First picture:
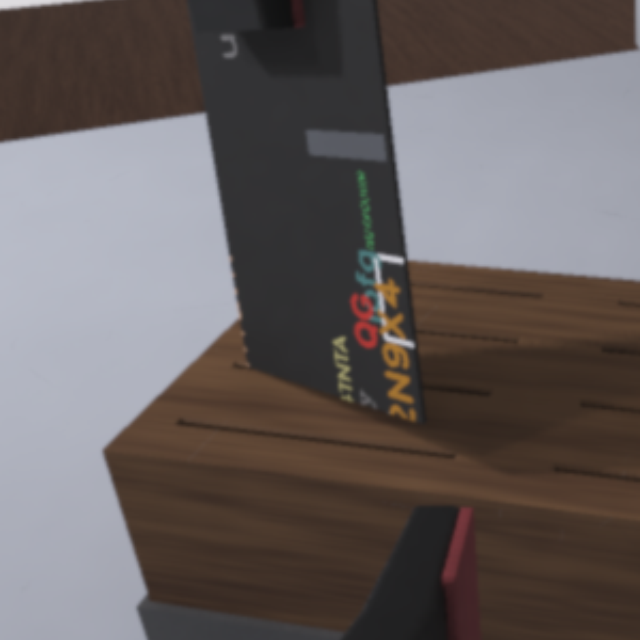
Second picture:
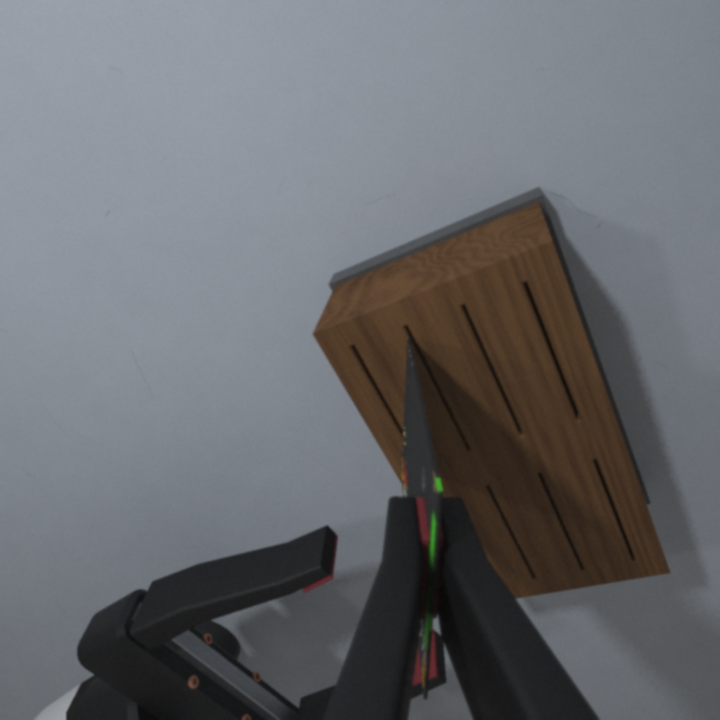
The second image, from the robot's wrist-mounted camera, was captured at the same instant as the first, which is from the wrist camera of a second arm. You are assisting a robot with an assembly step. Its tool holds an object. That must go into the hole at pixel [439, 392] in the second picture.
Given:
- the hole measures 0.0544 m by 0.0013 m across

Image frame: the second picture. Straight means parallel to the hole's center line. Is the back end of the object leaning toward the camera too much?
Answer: Yes
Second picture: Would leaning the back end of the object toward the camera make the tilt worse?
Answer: Yes
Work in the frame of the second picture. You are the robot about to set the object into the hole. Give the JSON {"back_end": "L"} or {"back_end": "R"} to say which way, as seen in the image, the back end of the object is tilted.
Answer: {"back_end": "R"}
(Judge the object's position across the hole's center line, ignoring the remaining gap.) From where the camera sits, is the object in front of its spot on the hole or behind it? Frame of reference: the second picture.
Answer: behind
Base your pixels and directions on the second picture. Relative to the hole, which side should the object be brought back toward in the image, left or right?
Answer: Right
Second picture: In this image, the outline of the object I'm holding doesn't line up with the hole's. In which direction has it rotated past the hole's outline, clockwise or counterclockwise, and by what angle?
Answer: Clockwise, 27°.
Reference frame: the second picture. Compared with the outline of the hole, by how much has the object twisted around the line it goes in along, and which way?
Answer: Clockwise, 27°.
